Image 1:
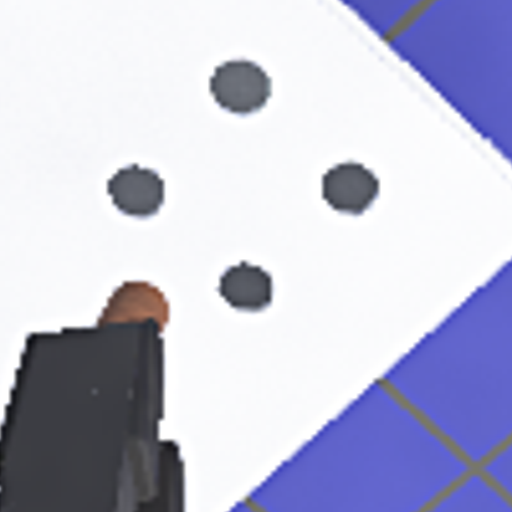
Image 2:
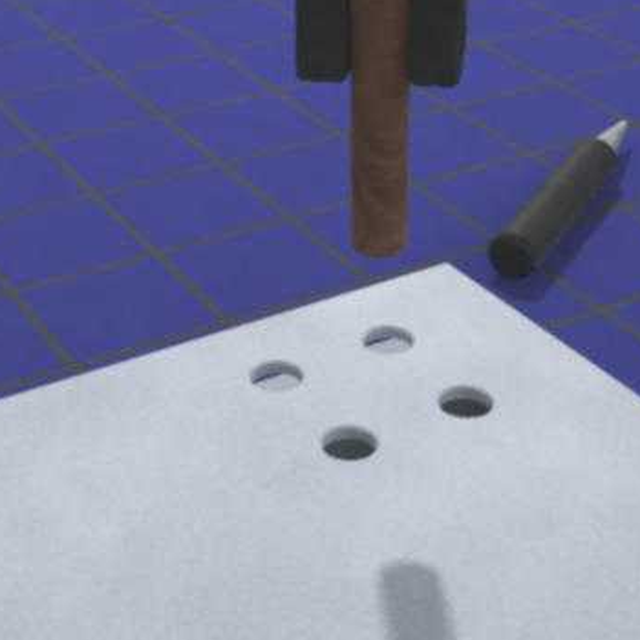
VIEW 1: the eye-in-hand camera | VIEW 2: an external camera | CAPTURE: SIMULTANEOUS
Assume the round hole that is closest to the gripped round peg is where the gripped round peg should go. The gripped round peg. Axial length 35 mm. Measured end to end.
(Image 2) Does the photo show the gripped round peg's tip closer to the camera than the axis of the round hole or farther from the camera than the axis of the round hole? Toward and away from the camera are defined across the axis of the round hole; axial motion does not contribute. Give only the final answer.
farther
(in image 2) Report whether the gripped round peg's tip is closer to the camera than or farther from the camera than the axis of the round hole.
farther
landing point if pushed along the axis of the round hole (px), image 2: (374, 431)
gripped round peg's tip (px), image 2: (379, 244)
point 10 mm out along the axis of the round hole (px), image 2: (350, 375)
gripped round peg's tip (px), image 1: (139, 307)
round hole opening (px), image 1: (135, 193)
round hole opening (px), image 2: (349, 442)
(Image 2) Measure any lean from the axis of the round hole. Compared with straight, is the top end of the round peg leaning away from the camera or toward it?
Toward
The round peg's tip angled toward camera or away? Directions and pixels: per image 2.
away
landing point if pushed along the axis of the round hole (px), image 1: (163, 213)
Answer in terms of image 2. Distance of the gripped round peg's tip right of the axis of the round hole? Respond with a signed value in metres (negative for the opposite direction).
0.0032
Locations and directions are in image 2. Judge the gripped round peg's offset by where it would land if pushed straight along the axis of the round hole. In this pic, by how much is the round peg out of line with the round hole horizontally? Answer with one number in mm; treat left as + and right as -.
-3.2 mm
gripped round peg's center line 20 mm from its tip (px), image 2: (379, 97)
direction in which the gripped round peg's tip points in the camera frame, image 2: [0.05, 0.82, 0.56]
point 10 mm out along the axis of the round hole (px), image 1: (125, 224)
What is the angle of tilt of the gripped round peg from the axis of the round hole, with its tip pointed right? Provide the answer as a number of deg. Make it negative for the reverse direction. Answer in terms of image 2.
1
